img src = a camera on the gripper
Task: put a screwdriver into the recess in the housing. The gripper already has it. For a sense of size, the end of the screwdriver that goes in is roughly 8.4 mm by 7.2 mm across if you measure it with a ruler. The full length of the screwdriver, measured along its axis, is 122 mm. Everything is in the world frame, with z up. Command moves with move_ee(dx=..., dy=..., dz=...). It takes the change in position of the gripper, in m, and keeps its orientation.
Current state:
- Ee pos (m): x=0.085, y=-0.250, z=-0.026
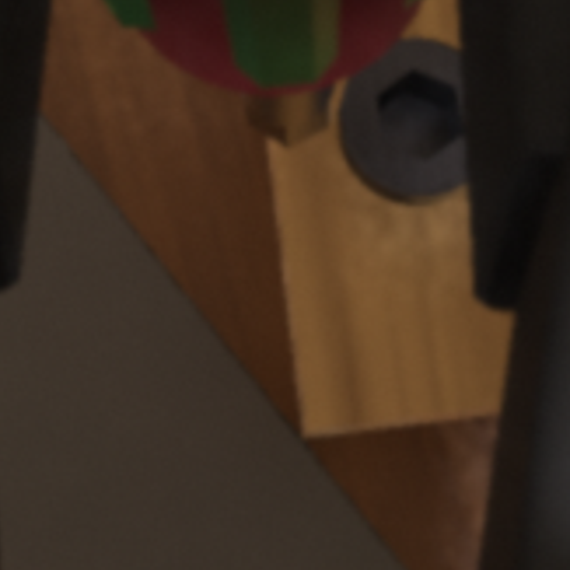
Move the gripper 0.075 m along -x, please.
move_ee(dx=-0.075, dy=0.000, dz=0.000)
